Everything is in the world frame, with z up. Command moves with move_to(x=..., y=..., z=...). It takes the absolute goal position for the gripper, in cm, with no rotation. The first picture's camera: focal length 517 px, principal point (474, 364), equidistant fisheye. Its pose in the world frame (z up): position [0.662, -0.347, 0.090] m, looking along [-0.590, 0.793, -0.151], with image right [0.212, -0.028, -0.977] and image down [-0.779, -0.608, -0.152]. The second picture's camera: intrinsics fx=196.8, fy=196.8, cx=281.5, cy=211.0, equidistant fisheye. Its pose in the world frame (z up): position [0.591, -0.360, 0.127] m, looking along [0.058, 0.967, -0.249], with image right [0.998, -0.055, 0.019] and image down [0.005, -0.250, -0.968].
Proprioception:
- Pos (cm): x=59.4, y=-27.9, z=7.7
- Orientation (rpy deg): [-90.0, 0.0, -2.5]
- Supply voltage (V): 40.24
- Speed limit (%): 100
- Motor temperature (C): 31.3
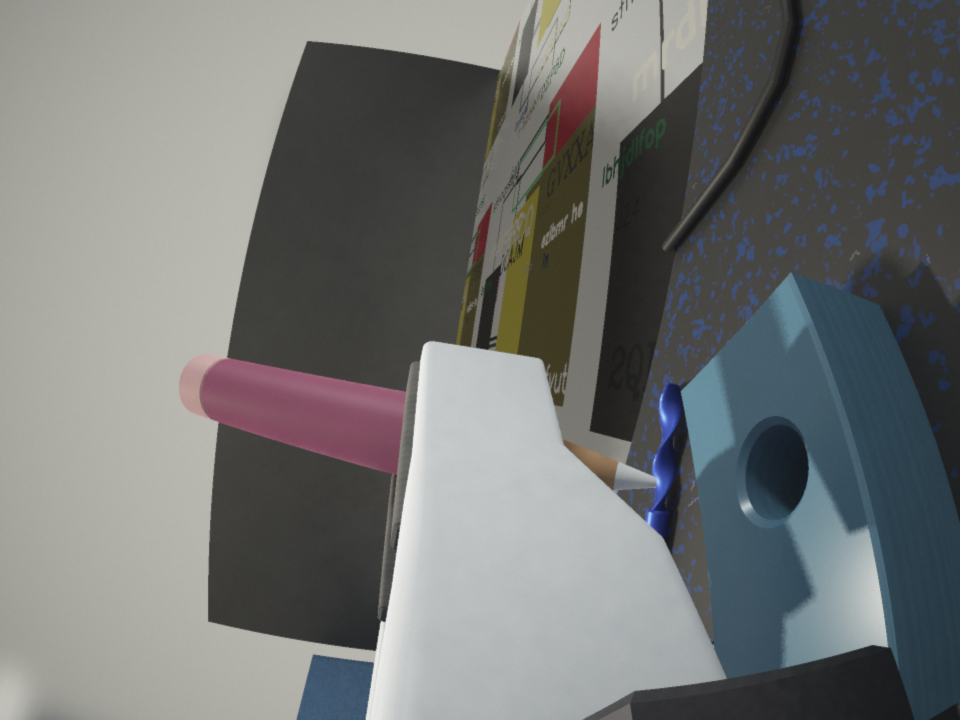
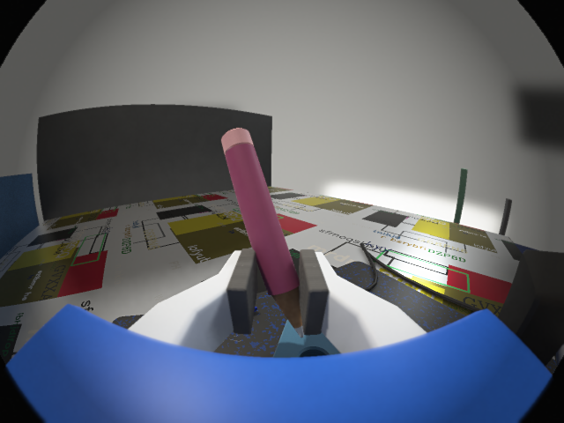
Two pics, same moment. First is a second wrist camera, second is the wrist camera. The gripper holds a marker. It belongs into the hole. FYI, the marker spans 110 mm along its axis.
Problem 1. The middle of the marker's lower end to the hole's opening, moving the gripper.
move_to(x=60.2, y=-28.2, z=5.9)

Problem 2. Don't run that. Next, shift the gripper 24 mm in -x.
move_to(x=57.0, y=-27.9, z=7.7)
